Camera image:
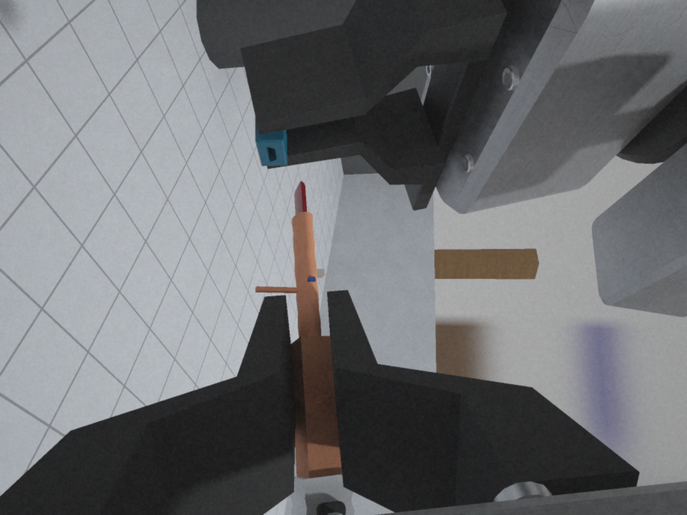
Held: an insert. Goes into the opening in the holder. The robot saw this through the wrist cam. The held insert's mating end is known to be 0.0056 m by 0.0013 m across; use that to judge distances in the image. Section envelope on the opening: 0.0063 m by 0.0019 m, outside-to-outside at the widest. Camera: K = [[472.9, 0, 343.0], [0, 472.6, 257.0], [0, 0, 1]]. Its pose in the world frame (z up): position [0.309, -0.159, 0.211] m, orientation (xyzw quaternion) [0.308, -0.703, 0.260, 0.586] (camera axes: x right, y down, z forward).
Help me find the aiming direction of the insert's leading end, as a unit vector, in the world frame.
[0.46, -0.88, -0.15]
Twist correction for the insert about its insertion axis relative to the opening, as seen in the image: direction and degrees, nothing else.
counterclockwise 19°
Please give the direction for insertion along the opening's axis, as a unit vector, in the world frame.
[0.46, -0.88, -0.11]
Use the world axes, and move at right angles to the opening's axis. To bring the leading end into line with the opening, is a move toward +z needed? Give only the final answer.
No
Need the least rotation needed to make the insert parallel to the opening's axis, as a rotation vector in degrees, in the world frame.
[-2, -1, 0]
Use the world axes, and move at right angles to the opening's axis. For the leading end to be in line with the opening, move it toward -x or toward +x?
-x
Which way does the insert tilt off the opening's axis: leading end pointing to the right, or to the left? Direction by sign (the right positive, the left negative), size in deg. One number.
-2
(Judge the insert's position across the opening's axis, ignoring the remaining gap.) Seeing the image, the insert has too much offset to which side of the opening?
The right
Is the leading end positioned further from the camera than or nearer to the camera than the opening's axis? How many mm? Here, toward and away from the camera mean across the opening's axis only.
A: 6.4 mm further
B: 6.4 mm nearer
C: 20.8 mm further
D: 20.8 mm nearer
B
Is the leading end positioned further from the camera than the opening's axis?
No
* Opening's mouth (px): [271, 154]
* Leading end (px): [299, 186]
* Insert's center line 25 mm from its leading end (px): [307, 294]
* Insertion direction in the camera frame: [-0.06, -0.93, 0.35]
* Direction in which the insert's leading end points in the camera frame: [-0.09, -0.93, 0.36]
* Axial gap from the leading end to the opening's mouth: 12.2 mm
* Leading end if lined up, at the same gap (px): [272, 199]
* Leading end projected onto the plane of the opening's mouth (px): [298, 139]
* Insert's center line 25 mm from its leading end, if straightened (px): [303, 295]
